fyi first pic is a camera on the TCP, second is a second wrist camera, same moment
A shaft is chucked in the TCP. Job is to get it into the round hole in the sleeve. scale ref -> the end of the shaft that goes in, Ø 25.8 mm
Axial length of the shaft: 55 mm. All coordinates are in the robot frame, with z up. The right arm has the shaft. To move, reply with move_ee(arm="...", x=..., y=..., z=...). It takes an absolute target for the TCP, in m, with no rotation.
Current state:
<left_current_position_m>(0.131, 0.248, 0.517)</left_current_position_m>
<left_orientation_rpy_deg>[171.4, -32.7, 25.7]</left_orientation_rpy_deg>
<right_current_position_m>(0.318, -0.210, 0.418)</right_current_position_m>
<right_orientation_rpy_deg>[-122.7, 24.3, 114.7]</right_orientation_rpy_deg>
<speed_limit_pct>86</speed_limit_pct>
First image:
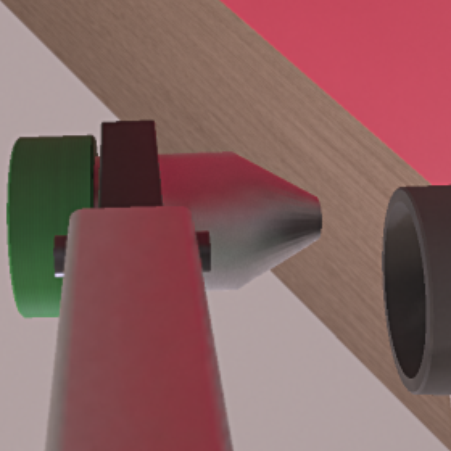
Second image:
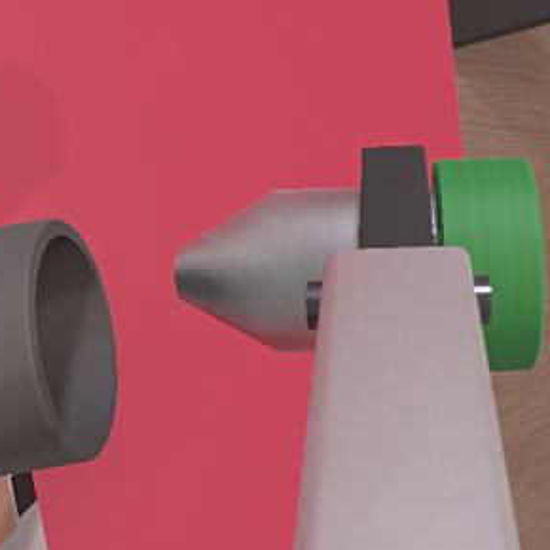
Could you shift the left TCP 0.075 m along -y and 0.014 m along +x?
move_ee(arm="left", x=0.145, y=0.173, z=0.517)
